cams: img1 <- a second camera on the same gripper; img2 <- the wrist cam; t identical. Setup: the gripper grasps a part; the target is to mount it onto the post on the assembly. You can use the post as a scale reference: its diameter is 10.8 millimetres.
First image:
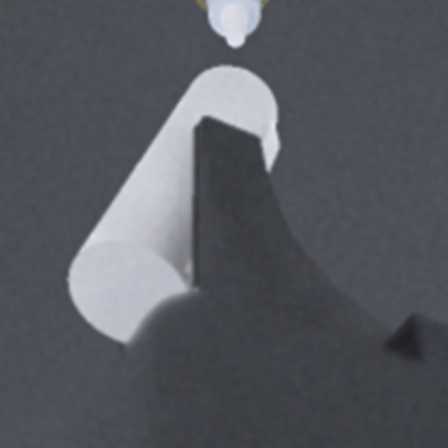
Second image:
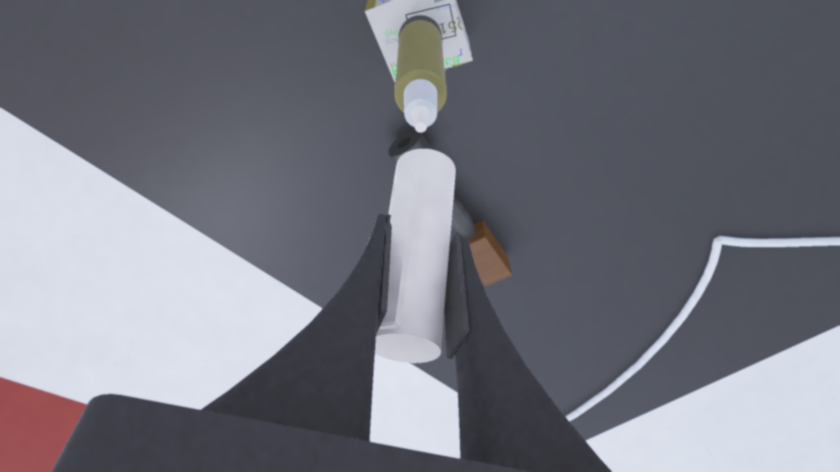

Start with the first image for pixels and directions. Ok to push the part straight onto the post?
No. Swing the part's tail end 15.4° right and 9.0° away from the camera, pivoting on its leading end. Move the part 0.1 cm right and 0.1 cm towards the camera. Then push it straight on.
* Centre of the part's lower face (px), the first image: x=231, y=108
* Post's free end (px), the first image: x=235, y=39
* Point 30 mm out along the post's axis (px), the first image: x=241, y=138
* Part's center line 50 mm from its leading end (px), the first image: x=129, y=293
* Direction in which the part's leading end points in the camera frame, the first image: [0.28, -0.49, 0.83]
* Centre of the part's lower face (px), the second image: x=425, y=168
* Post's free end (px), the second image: x=420, y=127
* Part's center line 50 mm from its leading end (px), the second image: x=404, y=347
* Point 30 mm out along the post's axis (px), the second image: x=421, y=185
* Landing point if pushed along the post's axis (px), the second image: x=425, y=130
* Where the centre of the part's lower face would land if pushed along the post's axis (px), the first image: x=228, y=44
